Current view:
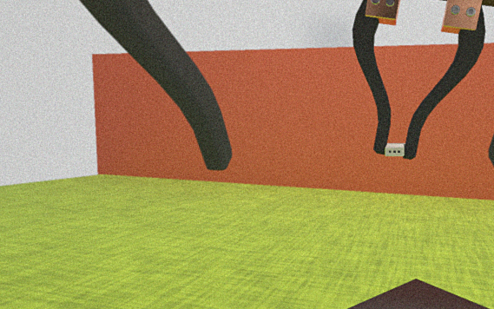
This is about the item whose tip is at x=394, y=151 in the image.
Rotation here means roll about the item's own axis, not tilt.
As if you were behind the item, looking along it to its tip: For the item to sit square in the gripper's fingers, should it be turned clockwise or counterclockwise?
Counterclockwise
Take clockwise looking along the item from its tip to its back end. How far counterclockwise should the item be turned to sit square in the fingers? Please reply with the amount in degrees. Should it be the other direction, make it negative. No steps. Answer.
-11
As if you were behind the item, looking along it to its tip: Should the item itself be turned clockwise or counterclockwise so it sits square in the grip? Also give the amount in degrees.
Counterclockwise, 11°
